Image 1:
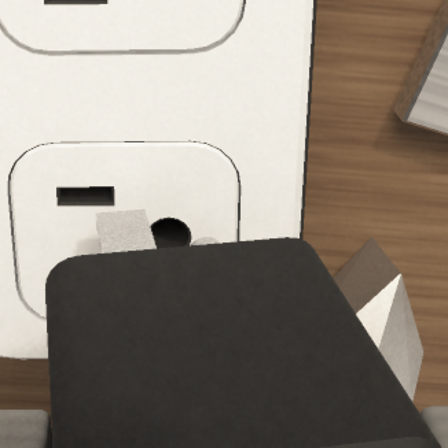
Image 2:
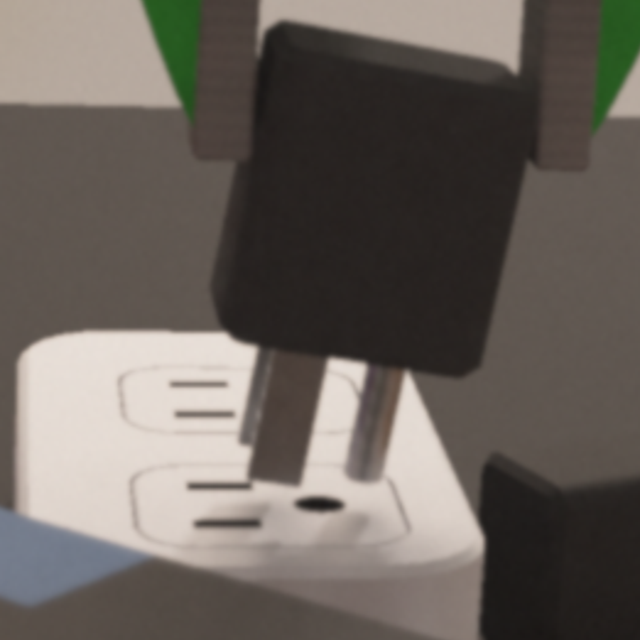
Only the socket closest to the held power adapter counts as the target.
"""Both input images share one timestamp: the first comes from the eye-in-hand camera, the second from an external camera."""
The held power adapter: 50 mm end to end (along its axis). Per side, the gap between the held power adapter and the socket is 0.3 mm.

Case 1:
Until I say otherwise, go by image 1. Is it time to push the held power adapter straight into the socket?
Not yet. Swing the held power adapter's tail end 8.6 deg left, pivoting on its tip. Shift the held power adapter 0.47 cm left. Then slide it straight in.
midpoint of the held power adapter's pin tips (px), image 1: (160, 254)
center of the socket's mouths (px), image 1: (125, 237)
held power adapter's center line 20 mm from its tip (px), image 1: (188, 347)
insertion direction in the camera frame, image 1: [0.01, -0.37, 0.93]
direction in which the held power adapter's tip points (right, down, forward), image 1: [-0.15, -0.36, 0.92]
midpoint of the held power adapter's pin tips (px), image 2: (311, 471)
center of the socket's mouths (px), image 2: (268, 504)
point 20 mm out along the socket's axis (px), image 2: (278, 337)
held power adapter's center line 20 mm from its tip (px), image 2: (348, 307)
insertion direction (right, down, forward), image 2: [-0.09, 0.98, 0.18]
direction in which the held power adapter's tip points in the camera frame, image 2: [-0.23, 0.96, 0.13]
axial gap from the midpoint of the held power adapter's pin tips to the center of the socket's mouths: 0.40 cm
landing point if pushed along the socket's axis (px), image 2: (309, 505)
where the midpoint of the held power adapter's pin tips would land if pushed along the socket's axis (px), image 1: (160, 239)
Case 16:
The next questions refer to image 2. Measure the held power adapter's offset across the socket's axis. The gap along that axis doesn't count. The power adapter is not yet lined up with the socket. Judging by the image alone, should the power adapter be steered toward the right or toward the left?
Toward the left
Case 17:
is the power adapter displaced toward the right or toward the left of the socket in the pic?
toward the right
